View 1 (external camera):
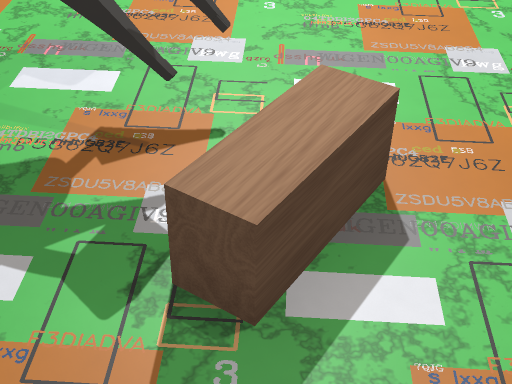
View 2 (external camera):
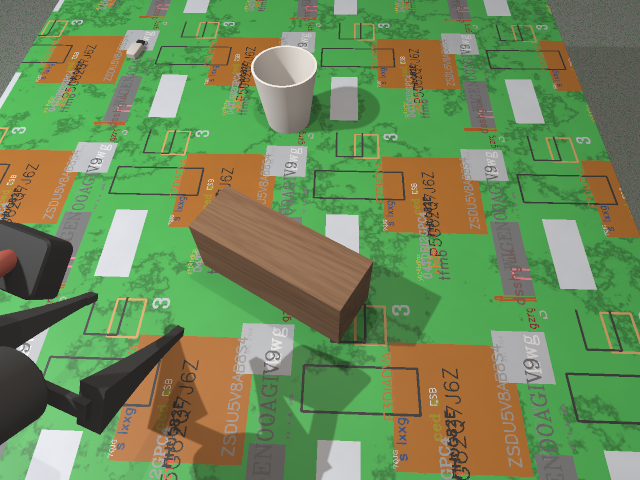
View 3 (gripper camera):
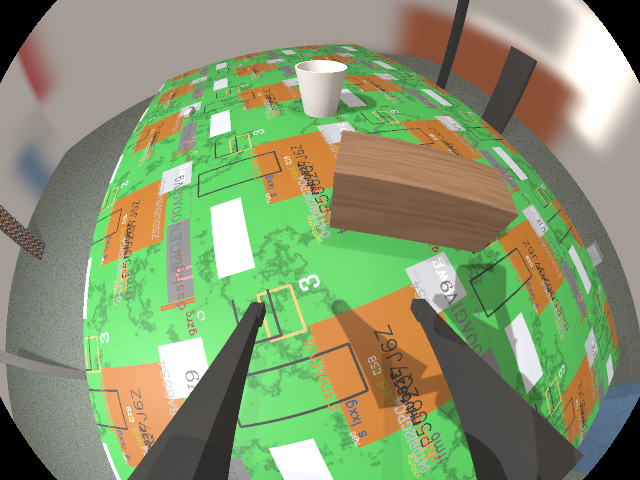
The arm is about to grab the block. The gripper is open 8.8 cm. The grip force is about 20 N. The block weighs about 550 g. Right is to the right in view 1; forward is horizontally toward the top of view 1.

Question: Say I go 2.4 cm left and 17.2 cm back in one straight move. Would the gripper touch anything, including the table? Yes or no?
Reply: No
